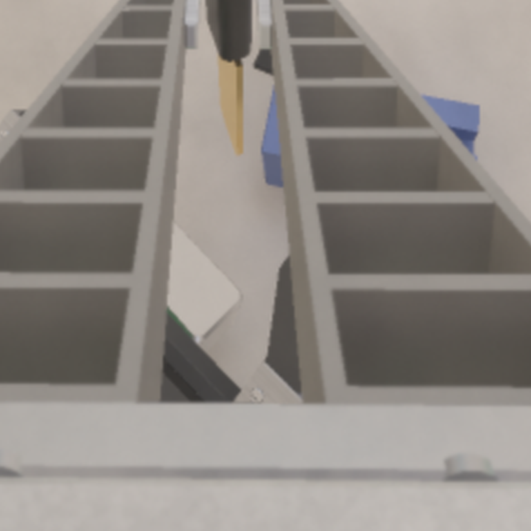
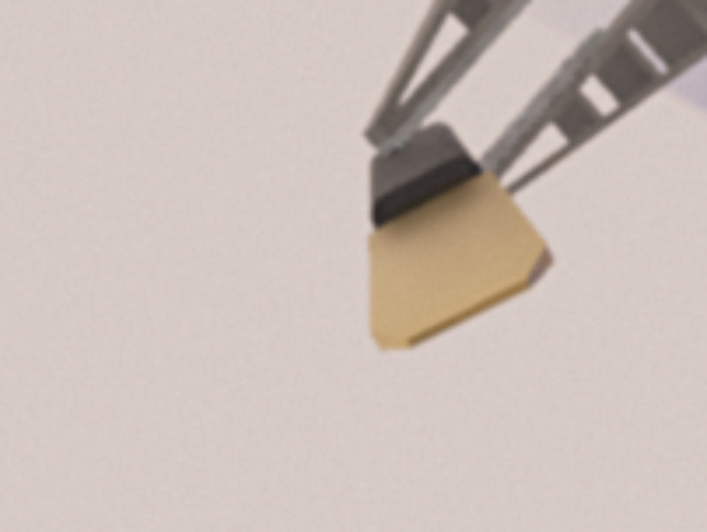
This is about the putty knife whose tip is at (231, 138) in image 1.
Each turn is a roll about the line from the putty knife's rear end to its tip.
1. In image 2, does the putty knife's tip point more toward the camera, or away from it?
Toward

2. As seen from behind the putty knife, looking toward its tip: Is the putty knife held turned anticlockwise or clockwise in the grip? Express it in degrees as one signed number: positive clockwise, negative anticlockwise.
-18

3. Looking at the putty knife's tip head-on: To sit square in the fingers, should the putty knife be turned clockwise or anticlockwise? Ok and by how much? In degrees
Anticlockwise, 18°
